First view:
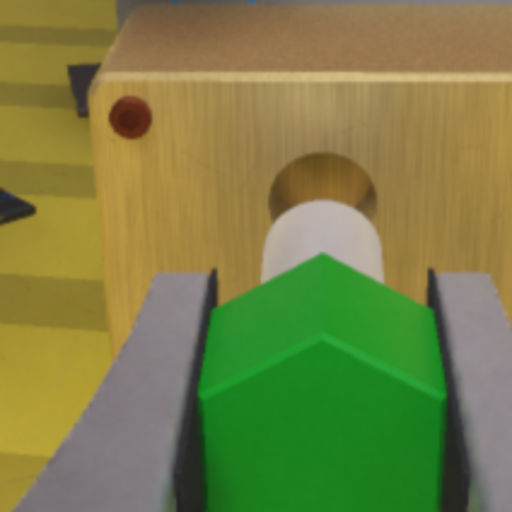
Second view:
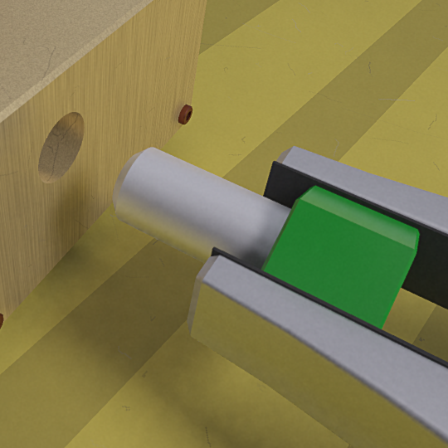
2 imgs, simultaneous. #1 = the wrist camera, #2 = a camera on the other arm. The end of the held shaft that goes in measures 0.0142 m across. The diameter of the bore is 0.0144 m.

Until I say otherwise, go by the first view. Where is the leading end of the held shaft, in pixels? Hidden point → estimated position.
[322, 248]

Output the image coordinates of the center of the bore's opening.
[322, 203]

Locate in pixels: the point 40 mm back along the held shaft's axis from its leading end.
[322, 421]

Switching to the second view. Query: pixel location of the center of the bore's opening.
[62, 148]

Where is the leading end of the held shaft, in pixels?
[128, 179]

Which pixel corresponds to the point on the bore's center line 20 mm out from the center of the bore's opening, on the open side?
[154, 192]

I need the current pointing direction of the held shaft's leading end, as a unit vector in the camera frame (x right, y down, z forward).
[-0.84, -0.40, 0.37]

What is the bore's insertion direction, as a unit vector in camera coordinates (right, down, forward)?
[-0.84, -0.40, 0.37]

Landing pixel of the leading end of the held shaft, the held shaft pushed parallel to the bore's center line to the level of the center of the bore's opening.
[62, 148]

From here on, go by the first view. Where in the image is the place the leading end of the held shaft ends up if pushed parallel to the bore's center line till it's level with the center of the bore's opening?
[322, 203]

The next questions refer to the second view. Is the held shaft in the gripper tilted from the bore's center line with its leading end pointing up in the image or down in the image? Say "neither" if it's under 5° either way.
neither
